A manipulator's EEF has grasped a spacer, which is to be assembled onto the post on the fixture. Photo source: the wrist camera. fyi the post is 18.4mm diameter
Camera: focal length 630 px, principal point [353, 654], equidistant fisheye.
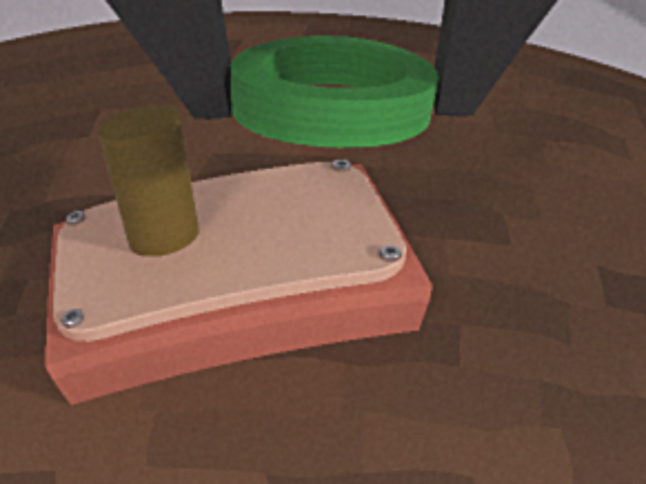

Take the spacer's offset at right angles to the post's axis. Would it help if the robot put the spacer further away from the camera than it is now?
Yes

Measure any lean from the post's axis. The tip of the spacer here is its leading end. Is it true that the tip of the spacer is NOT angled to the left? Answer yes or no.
no

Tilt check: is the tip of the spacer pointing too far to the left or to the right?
left

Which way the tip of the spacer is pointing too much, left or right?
It points too much to the left.

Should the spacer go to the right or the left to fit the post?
It should go to the left.
